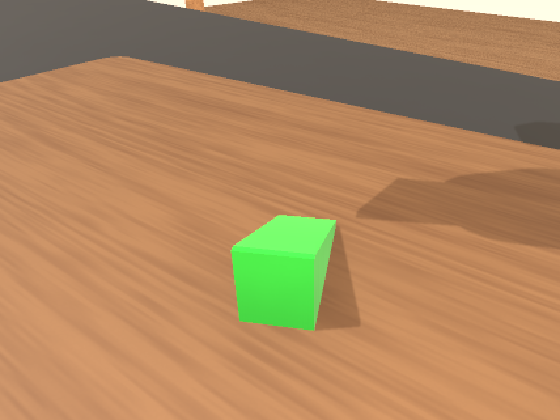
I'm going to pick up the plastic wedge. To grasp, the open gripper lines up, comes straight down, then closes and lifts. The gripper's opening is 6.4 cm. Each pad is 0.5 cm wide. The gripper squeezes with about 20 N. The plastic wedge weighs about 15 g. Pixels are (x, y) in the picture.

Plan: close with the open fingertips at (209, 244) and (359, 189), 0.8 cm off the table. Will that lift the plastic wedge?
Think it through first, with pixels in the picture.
Way in: clear.
The fingers overlap it by 0.2 cm from their tips.
They only catch its edge, so the first finger pushes it aside.
Answer: No.
